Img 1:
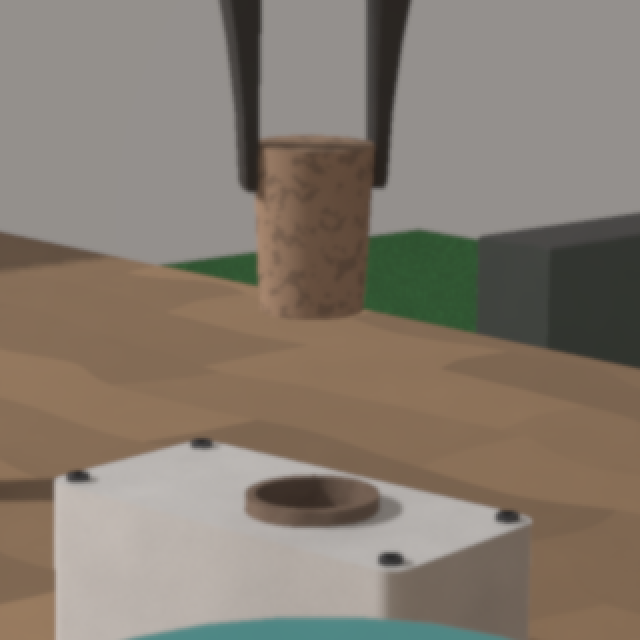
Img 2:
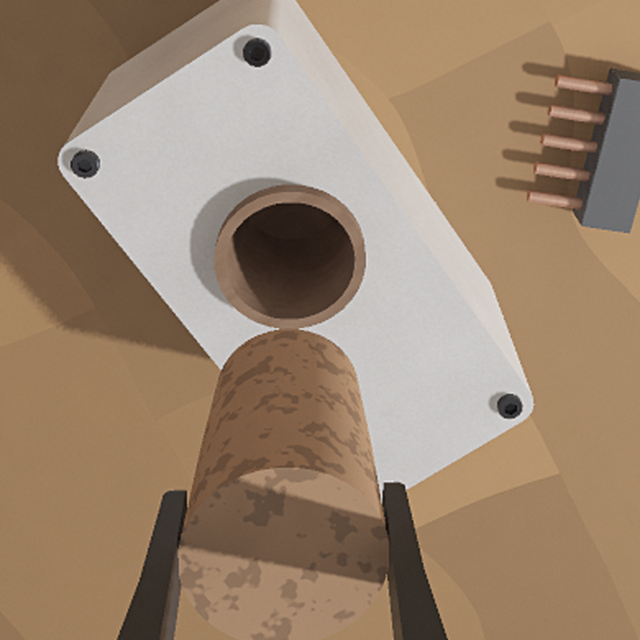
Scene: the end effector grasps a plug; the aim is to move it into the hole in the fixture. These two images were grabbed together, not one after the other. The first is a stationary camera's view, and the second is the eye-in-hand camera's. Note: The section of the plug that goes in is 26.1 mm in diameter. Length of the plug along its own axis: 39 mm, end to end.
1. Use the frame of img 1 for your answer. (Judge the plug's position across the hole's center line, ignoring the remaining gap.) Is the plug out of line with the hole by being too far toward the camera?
No
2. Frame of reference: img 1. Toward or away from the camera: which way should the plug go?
Toward the camera
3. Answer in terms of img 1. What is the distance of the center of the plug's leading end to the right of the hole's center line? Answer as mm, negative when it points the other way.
-0.5
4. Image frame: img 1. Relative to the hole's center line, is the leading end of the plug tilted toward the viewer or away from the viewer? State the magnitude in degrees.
1° away
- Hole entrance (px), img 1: (312, 492)
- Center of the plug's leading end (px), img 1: (311, 308)
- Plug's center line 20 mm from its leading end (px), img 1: (313, 223)
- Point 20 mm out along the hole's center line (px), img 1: (313, 409)
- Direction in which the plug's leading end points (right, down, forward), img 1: [-0.03, 0.98, 0.17]
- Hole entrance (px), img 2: (290, 261)
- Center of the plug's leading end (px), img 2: (288, 392)
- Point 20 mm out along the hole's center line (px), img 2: (289, 310)
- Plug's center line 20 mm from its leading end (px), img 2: (286, 468)
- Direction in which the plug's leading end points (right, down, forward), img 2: [-0.07, -0.25, 0.96]
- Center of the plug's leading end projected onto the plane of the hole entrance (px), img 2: (290, 270)
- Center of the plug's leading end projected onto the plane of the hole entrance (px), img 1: (310, 490)
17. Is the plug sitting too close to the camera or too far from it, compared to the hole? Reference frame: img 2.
Too far
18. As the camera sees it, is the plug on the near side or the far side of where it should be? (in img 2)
the far side
